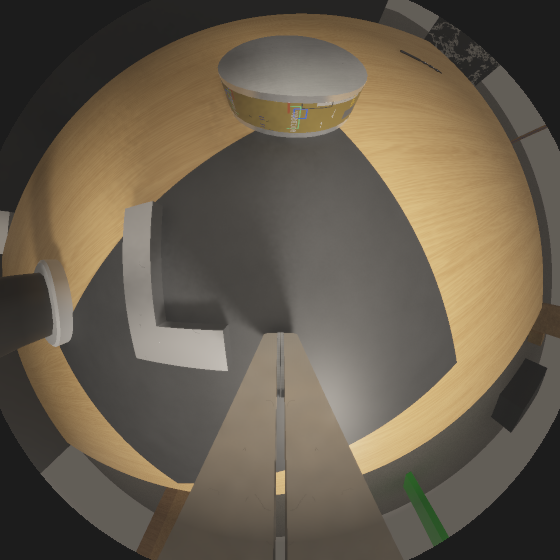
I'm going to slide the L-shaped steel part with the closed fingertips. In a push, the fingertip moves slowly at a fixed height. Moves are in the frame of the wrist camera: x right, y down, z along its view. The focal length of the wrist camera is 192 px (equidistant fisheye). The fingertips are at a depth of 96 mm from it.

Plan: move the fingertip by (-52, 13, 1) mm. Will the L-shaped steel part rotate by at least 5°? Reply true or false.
true

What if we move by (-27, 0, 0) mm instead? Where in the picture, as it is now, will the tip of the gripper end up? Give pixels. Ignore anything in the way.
(229, 336)
